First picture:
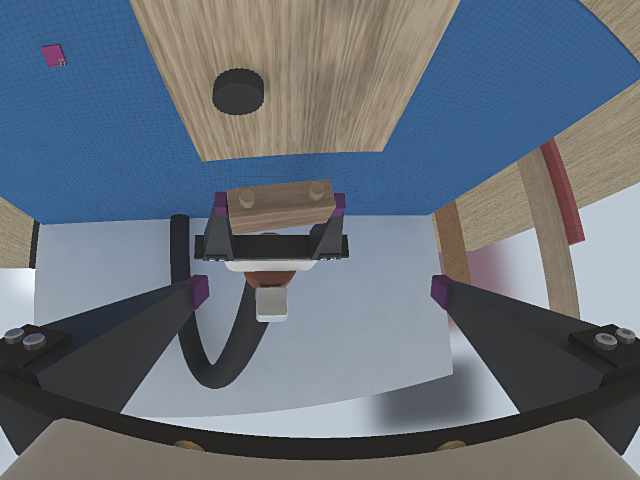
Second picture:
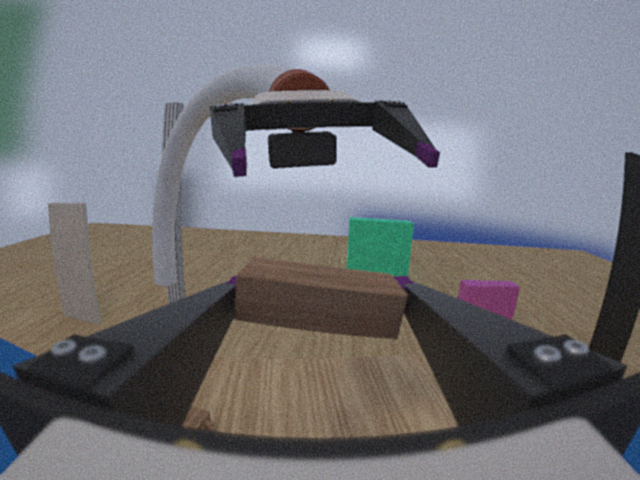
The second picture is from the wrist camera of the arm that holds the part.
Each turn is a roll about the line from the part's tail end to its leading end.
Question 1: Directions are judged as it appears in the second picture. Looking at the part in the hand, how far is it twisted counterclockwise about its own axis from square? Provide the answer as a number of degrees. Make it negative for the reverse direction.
-8
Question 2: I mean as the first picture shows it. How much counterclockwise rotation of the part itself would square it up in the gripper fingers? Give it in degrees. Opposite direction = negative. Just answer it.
-8
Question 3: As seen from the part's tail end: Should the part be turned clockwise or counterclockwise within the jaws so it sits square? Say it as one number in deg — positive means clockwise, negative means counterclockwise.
-8
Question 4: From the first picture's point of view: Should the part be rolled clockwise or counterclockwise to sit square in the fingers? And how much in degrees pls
Clockwise, 8 degrees
